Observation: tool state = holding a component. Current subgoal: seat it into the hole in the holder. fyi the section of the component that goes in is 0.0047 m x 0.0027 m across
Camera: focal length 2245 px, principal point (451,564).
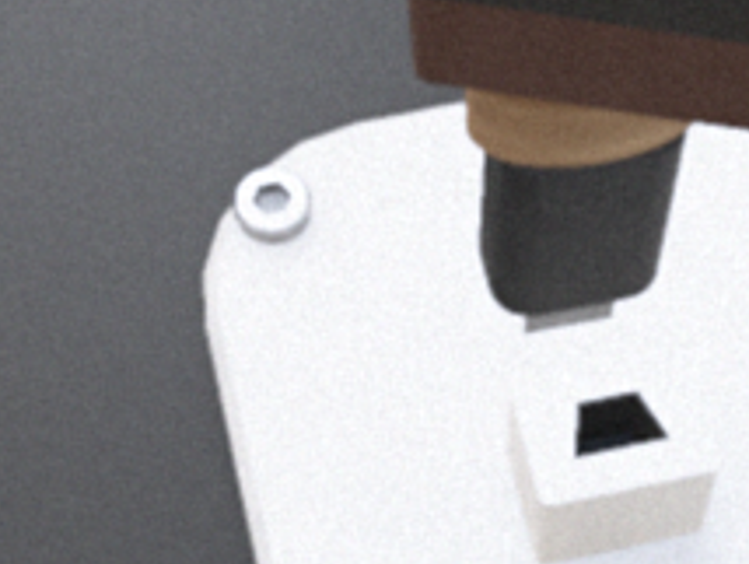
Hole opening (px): (614,422)
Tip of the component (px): (561,305)
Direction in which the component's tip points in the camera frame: [-0.02, 0.37, 0.93]
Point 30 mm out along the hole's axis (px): (660,119)
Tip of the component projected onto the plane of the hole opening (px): (553,398)
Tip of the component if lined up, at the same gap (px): (628,330)
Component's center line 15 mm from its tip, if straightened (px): (576,143)
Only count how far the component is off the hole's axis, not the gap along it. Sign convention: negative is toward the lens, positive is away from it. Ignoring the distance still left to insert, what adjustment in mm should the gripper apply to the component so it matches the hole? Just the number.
-1.0
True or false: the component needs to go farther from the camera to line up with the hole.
False
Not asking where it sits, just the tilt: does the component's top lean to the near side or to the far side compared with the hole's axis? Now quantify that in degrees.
0°
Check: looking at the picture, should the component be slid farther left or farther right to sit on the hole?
Farther right
